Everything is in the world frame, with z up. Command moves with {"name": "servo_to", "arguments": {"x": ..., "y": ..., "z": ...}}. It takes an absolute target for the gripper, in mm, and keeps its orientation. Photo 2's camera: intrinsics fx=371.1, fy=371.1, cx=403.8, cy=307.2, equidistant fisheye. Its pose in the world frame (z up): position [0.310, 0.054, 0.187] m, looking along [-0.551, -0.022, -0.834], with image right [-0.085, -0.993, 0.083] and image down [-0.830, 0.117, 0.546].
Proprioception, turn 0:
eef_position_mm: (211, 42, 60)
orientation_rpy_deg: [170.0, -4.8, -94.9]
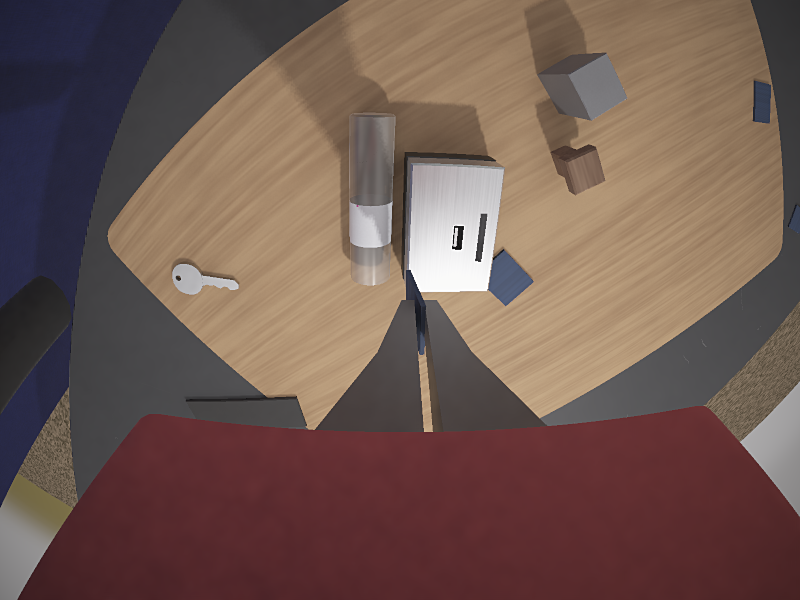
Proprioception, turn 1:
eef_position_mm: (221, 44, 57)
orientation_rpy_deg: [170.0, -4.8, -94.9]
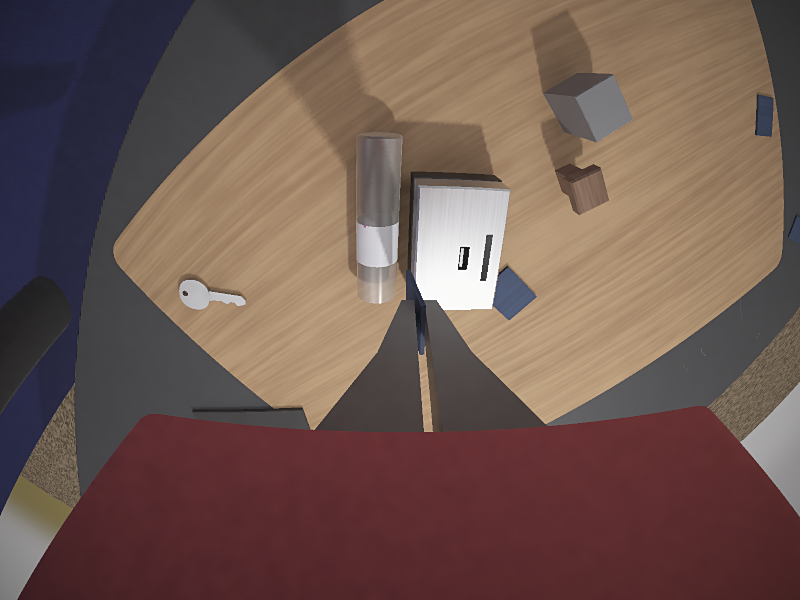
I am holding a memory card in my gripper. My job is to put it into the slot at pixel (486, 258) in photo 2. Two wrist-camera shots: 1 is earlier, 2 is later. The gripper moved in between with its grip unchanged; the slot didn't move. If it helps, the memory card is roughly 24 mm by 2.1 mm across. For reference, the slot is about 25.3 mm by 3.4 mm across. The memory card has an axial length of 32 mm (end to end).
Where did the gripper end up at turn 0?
(211, 42, 60)
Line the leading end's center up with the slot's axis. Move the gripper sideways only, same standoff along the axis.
{"name": "servo_to", "arguments": {"x": 230, "y": 4, "z": 57}}
